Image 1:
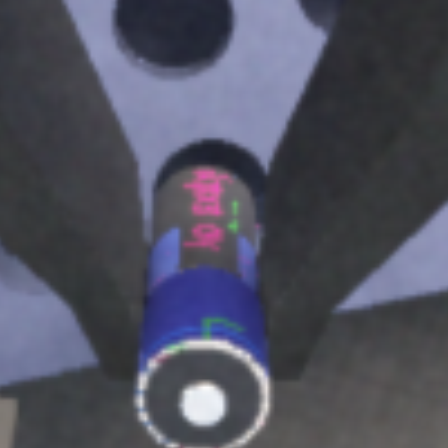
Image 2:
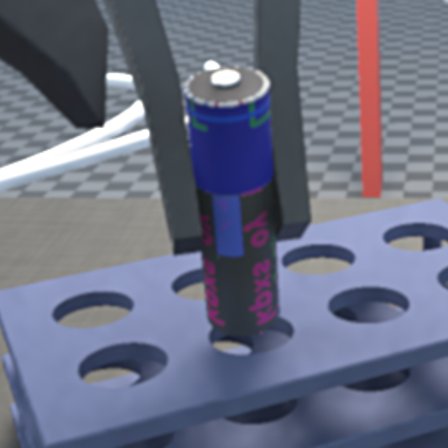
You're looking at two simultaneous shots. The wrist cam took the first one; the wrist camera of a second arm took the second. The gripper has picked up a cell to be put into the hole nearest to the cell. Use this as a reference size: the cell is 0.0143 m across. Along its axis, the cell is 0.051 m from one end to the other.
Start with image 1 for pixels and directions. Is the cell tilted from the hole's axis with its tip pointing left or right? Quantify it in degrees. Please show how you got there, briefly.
Tip at (203, 213)
50 mm back along its center line: (203, 400)
If it were straight, that would be at (212, 309)
The difference has a component of 9.6 px left
At about 9.51 px/mm, that's 9.6 / 9.51 = 1.0 mm
Its rear end leans asin(1.0 / 50) = 1° that way, so its tip points right
=> Right, 1°
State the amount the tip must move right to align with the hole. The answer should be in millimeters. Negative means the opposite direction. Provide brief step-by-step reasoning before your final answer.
Tip at (203, 213), hole at (212, 198)
Gap along the axis ≈ 5.0 mm
Pushed straight in, it lands at (202, 206)
Its miss has a component of 9.6 px left
Scale that way ≈ 7.08 px/mm
Offset = 9.6 / 7.08 = 1.4 mm
=> 1.4
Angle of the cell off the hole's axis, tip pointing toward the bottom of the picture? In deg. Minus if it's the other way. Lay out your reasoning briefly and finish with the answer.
Tip at (203, 213)
50 mm back along its center line: (203, 400)
If it were straight, that would be at (212, 309)
The difference has a component of 94.1 px toward the bottom of the picture
At about 9.07 px/mm, that's 94.1 / 9.07 = 10.4 mm
Its rear end leans asin(10.4 / 50) = 12° that way, so its tip points toward the top of the picture
=> -12
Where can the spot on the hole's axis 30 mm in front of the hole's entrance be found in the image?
(218, 244)
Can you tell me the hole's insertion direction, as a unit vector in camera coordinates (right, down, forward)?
[-0.04, -0.38, 0.93]
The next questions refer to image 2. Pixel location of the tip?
(243, 313)
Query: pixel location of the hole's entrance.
(251, 332)
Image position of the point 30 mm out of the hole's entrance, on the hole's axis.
(240, 191)
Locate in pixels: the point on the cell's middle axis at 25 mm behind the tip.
(235, 206)
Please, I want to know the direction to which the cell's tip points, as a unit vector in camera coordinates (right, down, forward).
[0.02, 0.84, 0.55]
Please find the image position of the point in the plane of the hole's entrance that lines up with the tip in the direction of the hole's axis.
(245, 336)
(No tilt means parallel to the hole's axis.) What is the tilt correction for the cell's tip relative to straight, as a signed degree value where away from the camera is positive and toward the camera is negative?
-12°
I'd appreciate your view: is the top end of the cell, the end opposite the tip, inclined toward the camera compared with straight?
Yes
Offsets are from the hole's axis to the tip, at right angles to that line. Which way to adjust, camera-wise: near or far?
Far.
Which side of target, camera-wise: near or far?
Near.
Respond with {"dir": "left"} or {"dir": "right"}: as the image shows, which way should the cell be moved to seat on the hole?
{"dir": "right"}
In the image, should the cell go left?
No
